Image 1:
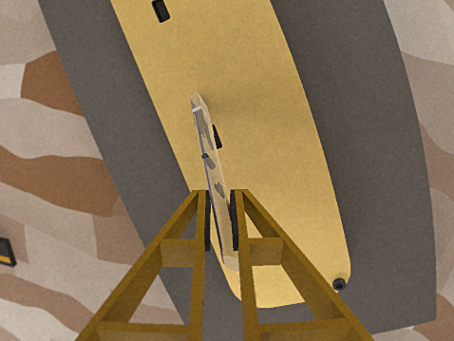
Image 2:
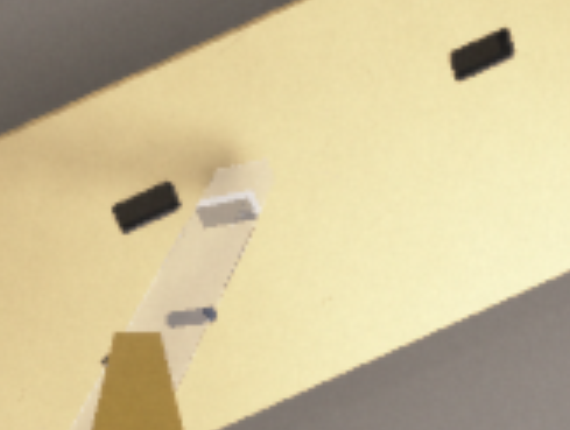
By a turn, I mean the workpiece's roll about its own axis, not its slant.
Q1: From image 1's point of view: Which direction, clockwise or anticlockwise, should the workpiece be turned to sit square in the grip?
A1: Clockwise
